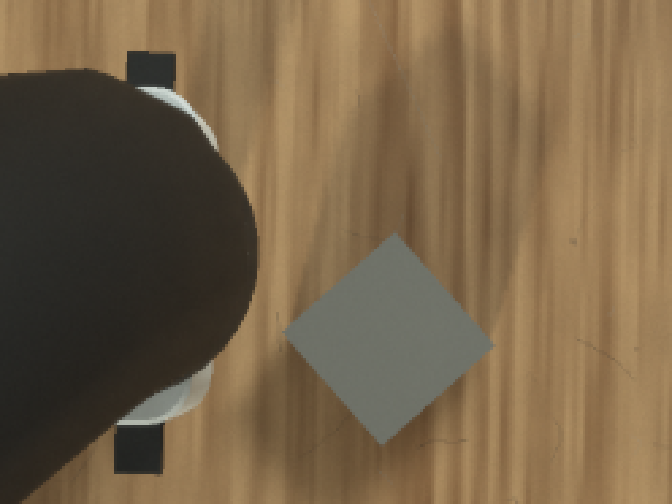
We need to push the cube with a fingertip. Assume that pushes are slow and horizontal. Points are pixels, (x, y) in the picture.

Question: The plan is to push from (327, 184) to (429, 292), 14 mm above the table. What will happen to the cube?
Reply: It slides, and turns clockwise by about 45° (seen from above).
